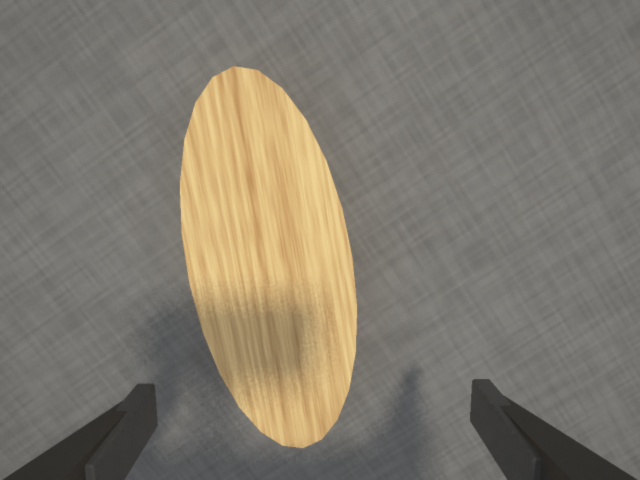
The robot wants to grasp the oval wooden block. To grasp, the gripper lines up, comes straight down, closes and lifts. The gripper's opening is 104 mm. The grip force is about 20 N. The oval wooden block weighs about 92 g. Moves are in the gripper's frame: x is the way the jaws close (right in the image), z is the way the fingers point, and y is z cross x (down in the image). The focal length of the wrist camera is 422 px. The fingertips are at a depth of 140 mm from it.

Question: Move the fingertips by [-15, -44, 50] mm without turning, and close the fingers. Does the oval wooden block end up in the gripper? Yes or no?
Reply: Yes
